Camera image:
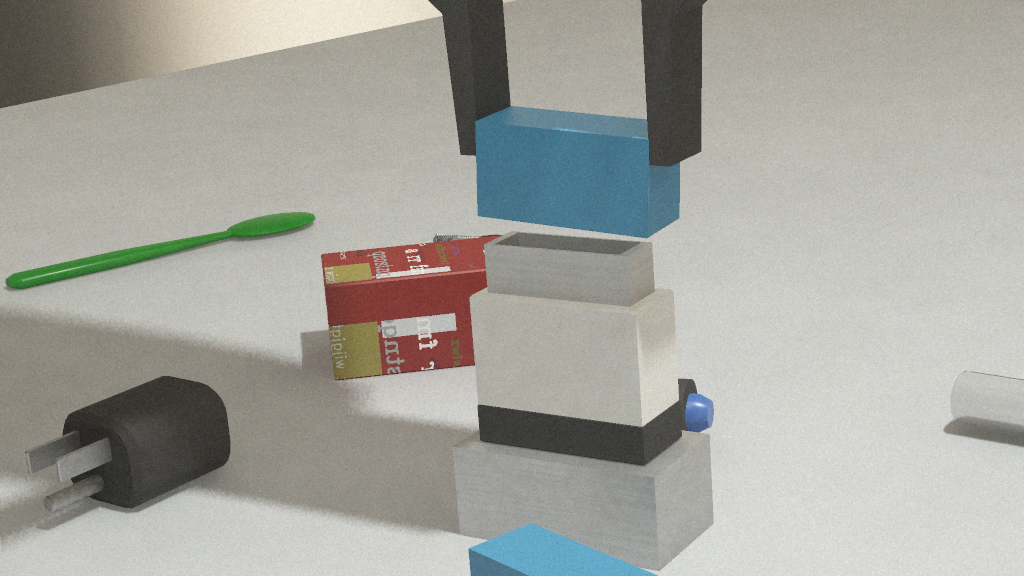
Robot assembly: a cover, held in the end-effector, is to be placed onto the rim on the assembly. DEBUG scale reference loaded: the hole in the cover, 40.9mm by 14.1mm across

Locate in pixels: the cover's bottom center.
[577, 217]

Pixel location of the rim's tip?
[567, 243]

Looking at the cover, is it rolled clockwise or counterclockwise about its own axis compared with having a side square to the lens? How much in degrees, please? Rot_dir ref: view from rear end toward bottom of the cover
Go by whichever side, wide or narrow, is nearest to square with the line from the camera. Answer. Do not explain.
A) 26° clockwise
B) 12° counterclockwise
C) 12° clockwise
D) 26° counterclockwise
A

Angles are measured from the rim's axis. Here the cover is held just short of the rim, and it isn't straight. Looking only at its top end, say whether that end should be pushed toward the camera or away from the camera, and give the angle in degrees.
Away from the camera, 2°

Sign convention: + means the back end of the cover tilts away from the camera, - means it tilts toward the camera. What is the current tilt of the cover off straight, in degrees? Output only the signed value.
-2

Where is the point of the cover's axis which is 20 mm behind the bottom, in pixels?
[577, 137]

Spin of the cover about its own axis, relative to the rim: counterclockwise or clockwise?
Counterclockwise

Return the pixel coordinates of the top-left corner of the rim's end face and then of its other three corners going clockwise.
[483, 244], [511, 231], [652, 242], [626, 256]

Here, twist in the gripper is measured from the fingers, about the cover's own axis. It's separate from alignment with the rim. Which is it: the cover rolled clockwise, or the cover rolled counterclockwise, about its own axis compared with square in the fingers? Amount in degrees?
Counterclockwise, 3°

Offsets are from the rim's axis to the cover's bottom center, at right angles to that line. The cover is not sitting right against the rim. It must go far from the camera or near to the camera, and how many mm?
Far from the camera, by 6 mm.
